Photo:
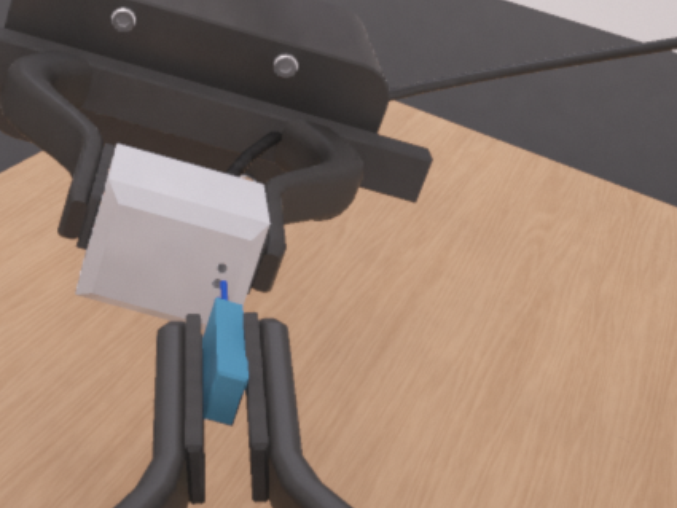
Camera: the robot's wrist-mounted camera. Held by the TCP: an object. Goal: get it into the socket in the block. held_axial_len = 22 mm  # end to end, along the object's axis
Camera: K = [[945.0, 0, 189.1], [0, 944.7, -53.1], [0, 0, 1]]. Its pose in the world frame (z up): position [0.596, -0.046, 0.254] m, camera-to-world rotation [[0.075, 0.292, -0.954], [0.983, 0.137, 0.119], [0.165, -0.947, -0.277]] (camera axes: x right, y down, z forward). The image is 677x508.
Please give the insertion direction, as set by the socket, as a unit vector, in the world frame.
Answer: [-0.99, 0.11, -0.12]
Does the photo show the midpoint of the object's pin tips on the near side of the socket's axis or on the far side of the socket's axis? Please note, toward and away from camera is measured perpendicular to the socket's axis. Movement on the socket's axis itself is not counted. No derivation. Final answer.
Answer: near side
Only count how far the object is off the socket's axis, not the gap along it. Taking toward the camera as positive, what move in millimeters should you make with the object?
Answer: -3.8 mm
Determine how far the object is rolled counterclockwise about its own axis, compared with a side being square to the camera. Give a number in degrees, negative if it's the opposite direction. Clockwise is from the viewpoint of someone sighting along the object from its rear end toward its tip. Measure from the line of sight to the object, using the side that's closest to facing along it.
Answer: -19
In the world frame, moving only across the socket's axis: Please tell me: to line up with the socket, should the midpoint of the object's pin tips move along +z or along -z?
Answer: -z
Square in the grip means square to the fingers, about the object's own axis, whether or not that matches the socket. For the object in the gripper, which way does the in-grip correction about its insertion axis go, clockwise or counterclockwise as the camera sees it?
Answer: counterclockwise
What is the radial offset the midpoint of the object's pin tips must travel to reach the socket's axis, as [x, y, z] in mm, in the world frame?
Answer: [0.5, 0.6, -3.7]
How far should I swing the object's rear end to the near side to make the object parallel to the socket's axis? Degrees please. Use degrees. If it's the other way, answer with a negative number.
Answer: 0
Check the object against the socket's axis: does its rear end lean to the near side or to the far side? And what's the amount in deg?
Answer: 0 degrees
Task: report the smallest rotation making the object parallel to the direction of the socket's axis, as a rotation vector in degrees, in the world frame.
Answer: [0, 0, 0]
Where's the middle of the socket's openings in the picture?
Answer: [219, 276]
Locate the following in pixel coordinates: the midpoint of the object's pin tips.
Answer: [221, 291]
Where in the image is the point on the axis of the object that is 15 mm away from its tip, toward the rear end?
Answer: [223, 360]
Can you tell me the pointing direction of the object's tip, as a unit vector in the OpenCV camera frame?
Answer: [0.01, -0.17, 0.99]
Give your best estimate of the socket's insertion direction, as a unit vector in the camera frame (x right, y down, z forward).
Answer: [0.01, -0.16, 0.99]
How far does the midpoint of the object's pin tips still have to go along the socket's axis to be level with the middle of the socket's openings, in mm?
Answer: 10.9 mm
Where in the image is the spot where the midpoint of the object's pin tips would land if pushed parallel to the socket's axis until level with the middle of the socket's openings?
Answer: [219, 252]
